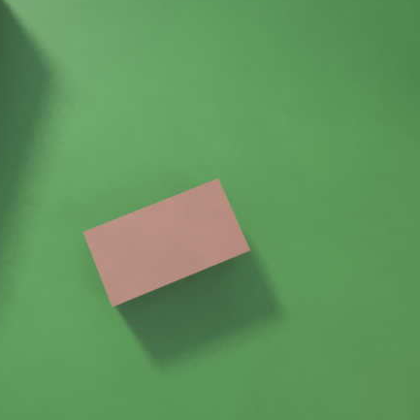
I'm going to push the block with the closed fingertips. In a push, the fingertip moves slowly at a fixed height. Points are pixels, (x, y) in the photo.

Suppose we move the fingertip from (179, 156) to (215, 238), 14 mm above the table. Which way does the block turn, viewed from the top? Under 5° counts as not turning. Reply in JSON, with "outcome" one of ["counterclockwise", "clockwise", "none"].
{"outcome": "clockwise"}
